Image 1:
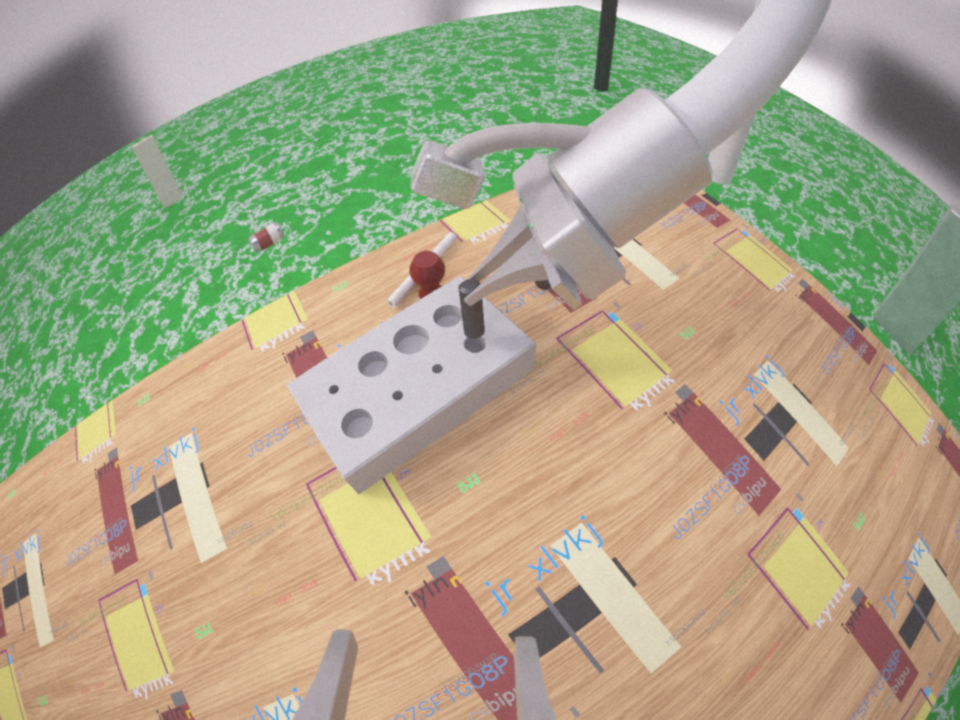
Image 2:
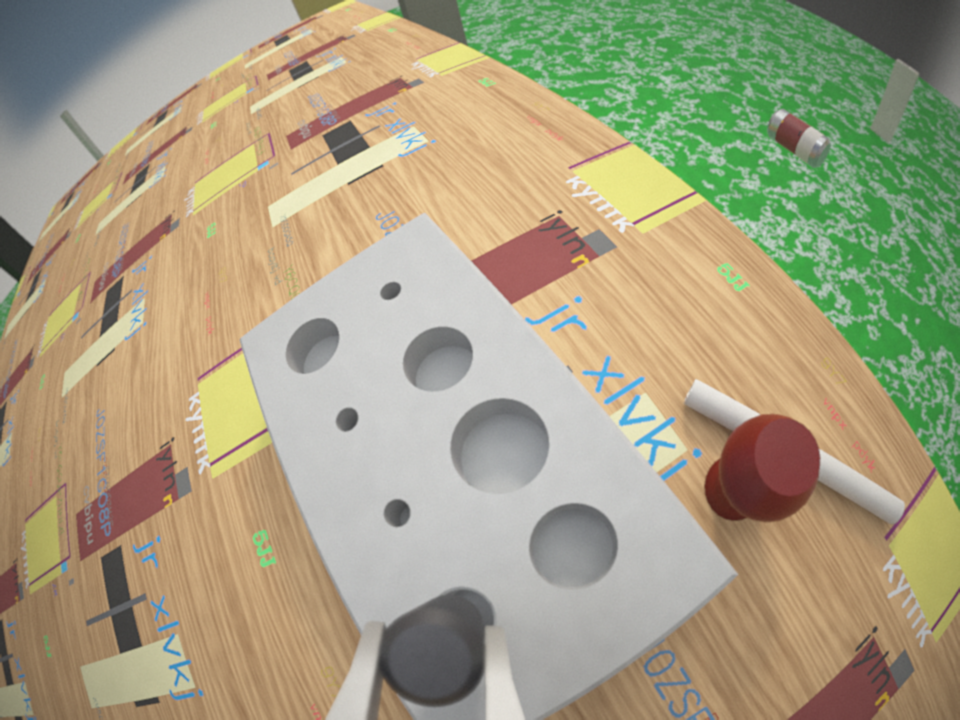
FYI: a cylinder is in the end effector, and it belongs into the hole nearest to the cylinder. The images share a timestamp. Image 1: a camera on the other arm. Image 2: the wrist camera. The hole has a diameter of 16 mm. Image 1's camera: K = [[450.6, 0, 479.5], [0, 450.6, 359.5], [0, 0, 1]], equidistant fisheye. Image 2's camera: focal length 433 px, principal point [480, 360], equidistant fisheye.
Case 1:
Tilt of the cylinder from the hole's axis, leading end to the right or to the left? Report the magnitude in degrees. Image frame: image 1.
right, 1°
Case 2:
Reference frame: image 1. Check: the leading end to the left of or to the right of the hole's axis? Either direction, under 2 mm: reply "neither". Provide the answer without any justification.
neither
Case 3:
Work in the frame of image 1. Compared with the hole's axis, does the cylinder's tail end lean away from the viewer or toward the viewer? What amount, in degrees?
away, 11°
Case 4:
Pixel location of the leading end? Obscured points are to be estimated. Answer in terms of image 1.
[474, 333]
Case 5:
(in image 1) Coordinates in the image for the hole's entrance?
[475, 343]
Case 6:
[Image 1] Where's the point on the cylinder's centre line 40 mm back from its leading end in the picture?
[469, 287]
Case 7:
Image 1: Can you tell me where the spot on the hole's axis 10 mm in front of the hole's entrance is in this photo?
[474, 334]
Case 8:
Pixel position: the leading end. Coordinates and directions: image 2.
[450, 625]
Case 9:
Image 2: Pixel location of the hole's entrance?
[462, 619]
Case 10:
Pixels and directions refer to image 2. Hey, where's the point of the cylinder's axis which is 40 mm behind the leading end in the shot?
[431, 658]
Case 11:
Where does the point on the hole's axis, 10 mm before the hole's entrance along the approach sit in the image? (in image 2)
[452, 624]
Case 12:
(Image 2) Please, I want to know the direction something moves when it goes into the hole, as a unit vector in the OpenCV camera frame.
[0.19, 0.45, 0.87]
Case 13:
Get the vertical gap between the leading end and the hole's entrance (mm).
11.8 mm
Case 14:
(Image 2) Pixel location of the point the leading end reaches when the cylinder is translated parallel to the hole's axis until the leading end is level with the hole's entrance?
[462, 619]
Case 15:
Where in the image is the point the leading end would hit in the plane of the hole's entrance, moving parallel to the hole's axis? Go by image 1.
[475, 343]
